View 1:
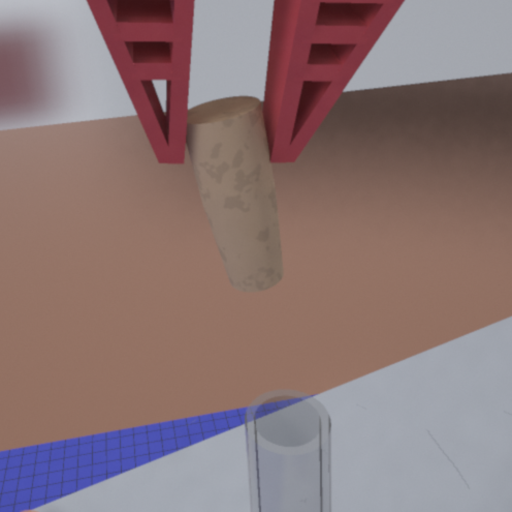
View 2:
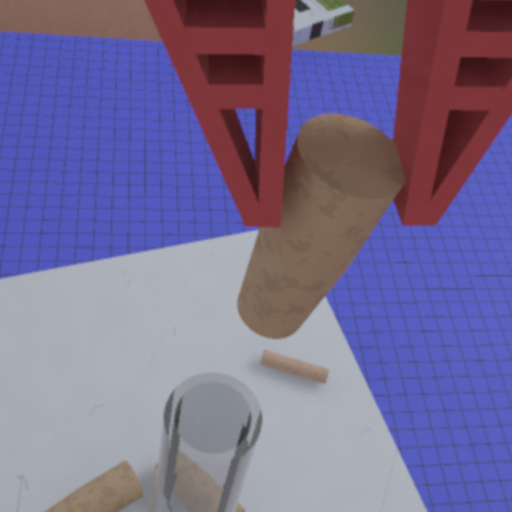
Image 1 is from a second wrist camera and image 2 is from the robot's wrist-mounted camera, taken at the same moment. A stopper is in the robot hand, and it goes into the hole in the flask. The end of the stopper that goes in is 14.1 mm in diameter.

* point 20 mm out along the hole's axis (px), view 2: (225, 362)
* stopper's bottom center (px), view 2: (270, 309)
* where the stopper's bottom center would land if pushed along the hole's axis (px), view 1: (263, 423)
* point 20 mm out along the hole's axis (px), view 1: (284, 342)
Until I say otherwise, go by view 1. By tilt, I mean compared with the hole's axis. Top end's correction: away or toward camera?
away
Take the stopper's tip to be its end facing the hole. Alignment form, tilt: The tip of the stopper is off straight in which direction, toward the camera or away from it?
The tip is off straight by 2.2° away from the camera.
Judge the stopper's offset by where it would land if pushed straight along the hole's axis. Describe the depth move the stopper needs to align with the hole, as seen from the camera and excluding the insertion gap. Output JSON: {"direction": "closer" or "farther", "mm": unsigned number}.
{"direction": "farther", "mm": 1}
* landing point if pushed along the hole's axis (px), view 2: (241, 416)
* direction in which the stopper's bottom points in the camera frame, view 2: [-0.32, 0.65, 0.69]
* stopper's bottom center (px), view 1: (256, 275)
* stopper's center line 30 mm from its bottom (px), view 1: (225, 136)
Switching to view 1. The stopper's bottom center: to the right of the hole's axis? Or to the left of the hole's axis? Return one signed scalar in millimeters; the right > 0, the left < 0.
-5
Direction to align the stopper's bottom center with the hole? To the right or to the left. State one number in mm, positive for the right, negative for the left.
+5
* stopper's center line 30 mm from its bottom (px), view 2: (337, 182)
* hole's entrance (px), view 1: (287, 419)
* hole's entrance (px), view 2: (213, 416)
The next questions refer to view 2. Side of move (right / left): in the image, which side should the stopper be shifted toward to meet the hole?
Left
